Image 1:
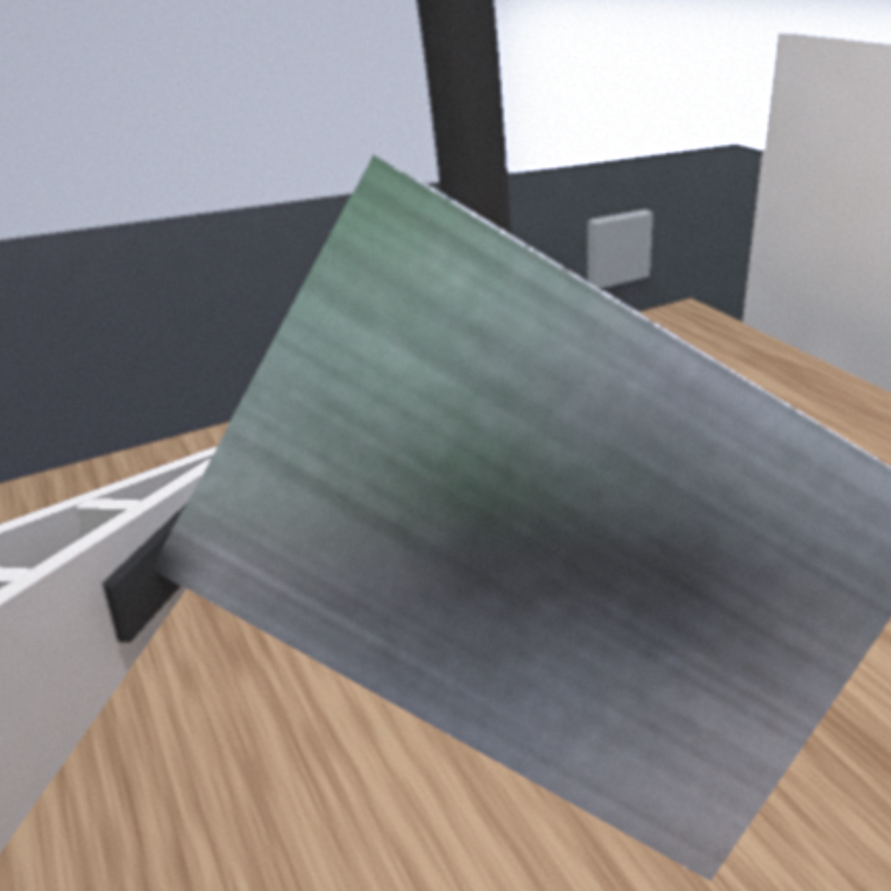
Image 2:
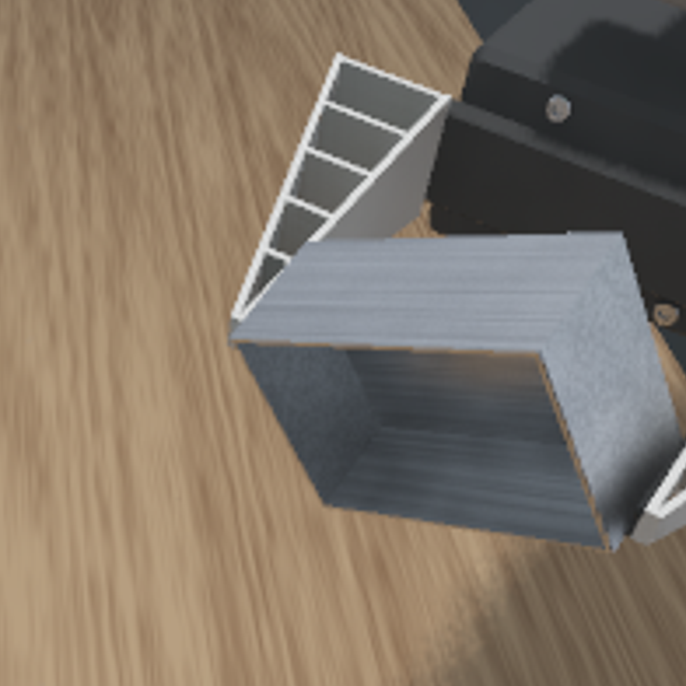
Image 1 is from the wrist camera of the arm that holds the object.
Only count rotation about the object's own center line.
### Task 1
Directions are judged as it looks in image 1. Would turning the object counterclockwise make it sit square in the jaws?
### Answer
Yes
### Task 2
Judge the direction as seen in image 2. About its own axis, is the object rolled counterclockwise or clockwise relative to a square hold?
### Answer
Counterclockwise
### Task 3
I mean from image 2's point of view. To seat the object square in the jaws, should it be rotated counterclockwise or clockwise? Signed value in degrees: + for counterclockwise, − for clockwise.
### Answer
-29
